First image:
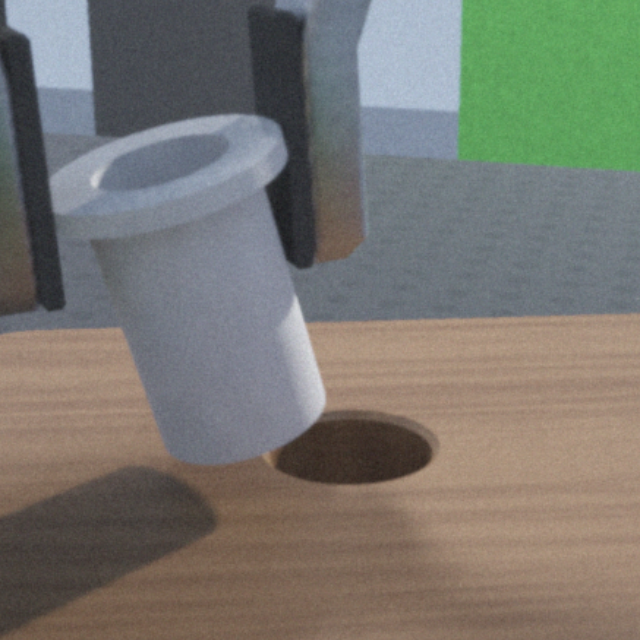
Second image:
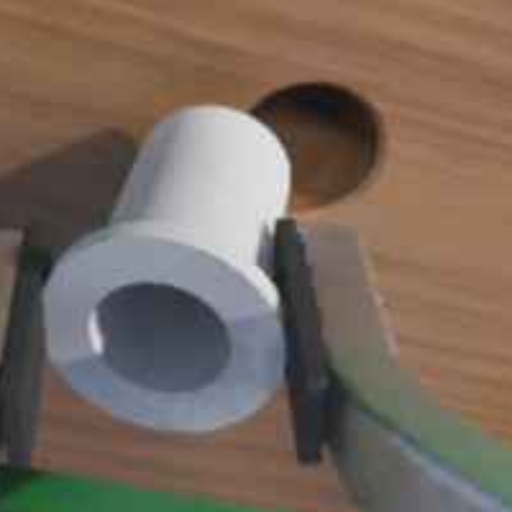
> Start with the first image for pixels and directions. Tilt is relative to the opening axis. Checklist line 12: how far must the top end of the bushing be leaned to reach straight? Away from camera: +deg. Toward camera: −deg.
7°
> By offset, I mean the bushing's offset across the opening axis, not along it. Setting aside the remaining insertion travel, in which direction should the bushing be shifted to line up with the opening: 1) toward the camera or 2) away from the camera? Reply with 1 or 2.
2
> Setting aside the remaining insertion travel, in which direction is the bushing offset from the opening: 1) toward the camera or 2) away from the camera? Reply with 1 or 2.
1
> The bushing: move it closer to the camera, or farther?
Farther
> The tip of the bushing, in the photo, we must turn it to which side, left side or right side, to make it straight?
left
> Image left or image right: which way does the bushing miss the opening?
Image left
